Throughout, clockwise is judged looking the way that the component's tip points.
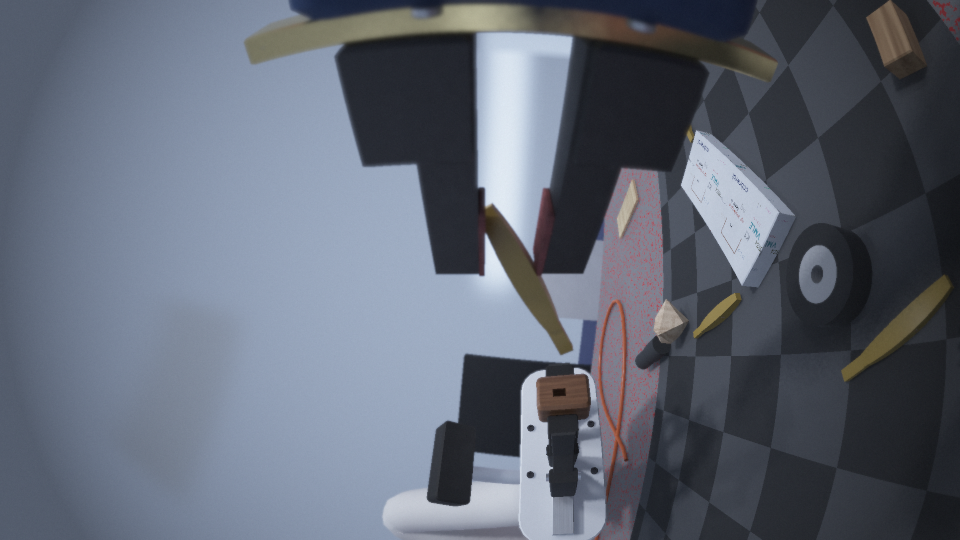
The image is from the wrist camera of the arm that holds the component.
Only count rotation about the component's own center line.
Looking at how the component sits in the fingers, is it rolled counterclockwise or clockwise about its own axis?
Clockwise
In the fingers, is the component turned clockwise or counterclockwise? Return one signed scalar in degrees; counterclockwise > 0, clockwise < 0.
-9
